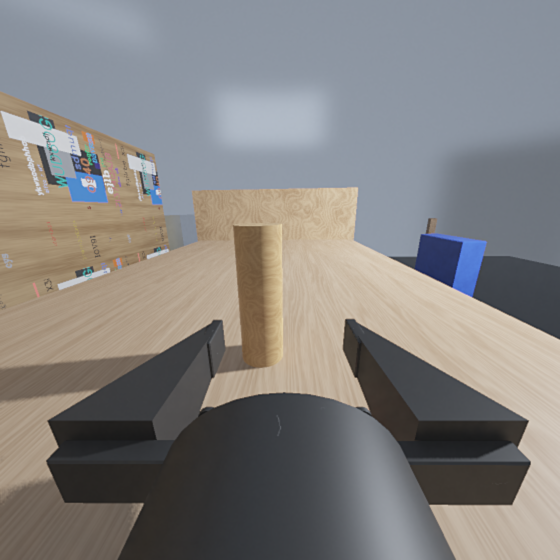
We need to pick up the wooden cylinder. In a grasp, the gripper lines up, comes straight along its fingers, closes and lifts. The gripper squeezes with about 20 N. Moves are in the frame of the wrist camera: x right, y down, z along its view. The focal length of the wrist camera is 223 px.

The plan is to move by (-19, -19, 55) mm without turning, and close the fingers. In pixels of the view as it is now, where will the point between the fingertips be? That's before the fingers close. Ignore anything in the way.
(259, 294)

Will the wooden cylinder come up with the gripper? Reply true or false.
true

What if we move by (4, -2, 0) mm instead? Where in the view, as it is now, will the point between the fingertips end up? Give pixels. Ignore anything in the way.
(290, 330)

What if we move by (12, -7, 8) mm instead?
(304, 319)

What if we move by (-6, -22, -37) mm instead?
(269, 301)

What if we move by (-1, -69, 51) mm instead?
(281, 230)

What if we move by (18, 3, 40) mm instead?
(307, 325)

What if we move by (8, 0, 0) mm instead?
(298, 334)

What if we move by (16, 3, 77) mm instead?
(300, 317)
